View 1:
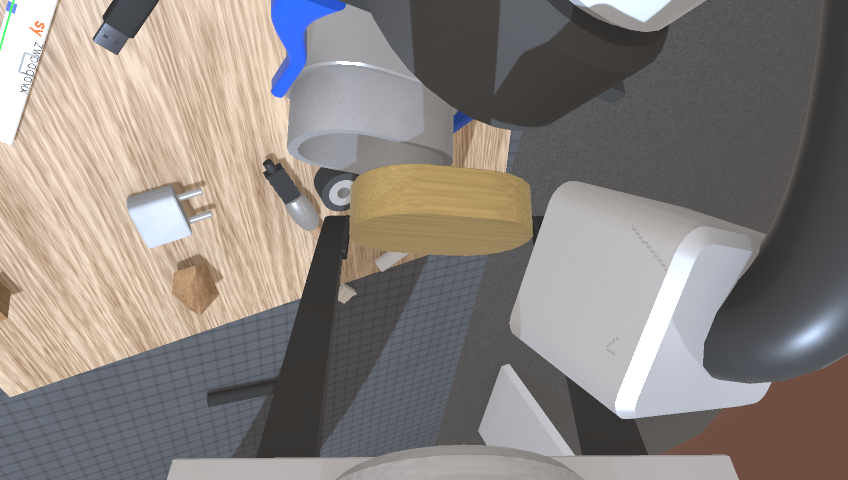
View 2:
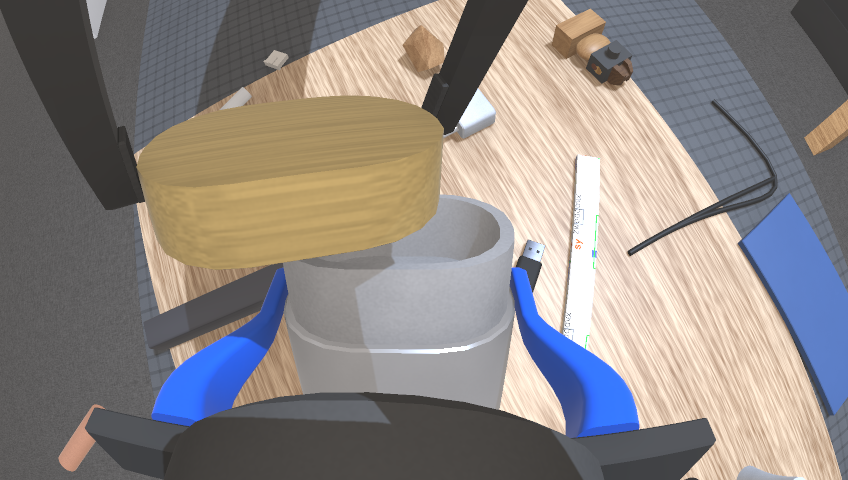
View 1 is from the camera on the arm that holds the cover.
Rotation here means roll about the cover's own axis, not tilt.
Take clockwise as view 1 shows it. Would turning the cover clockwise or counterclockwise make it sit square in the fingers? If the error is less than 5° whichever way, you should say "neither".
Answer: counterclockwise
